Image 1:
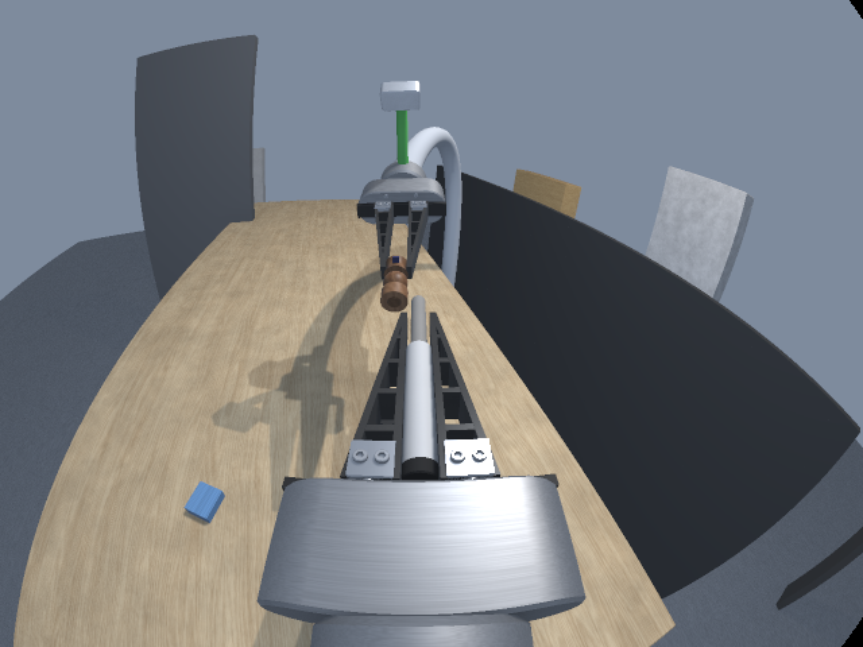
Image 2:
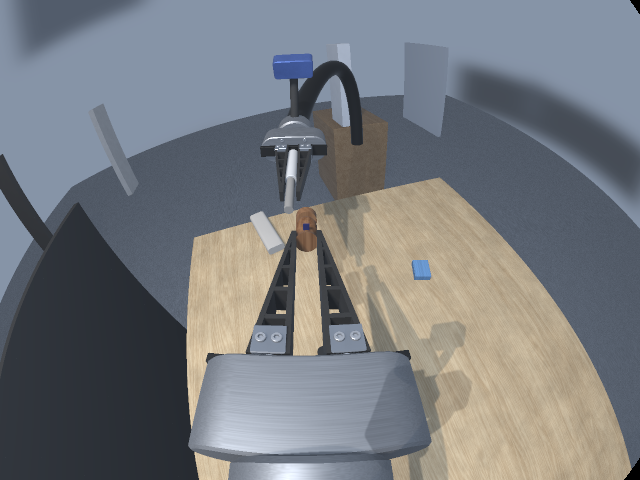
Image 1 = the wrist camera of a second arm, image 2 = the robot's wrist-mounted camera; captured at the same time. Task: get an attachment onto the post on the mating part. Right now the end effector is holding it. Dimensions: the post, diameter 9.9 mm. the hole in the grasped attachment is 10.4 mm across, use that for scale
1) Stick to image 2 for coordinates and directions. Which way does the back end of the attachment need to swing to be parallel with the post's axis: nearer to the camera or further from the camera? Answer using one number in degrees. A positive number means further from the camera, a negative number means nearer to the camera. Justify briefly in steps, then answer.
Leading end at x=306, y=215
30 mm back along its center line: x=306, y=231
If it were straight, that would be at x=306, y=236
The difference has a component of 5.0 px nearer to the camera
At about 0.81 px/mm, that's 5.0 / 0.81 = 6.2 mm
Its back end leans asin(6.2 / 30) = 12° that way, so its leading end points further from the camera
So: 12
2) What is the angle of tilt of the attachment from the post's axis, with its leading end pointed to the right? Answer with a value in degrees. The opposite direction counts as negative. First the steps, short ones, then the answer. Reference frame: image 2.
Leading end at x=306, y=215
30 mm back along its center line: x=306, y=231
If it were straight, that would be at x=306, y=236
The difference has a component of 0.4 px to the left
At about 1.1 px/mm, that's 0.4 / 1.1 = 0.4 mm
Its back end leans asin(0.4 / 30) = 1° that way, so its leading end points to the right
So: 1
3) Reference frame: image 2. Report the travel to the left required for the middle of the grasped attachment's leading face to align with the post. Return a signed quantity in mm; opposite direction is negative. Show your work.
Leading end at x=306, y=215, post at x=288, y=210
Gap along the axis ≈ 5.6 mm
Pushed straight on, it lands at x=306, y=212
Its miss has a component of 17.6 px to the right
Scale that way ≈ 0.98 px/mm
Offset = 17.6 / 0.98 = 18.0 mm
So: 18.0
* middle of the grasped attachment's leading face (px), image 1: x=394, y=302
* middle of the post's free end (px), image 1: x=418, y=301
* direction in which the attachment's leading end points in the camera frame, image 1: [0.00, 0.69, -0.73]
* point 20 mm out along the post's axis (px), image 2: x=287, y=222
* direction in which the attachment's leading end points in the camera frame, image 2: [-0.02, -0.53, 0.85]
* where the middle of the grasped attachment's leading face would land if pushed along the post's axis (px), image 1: x=393, y=305
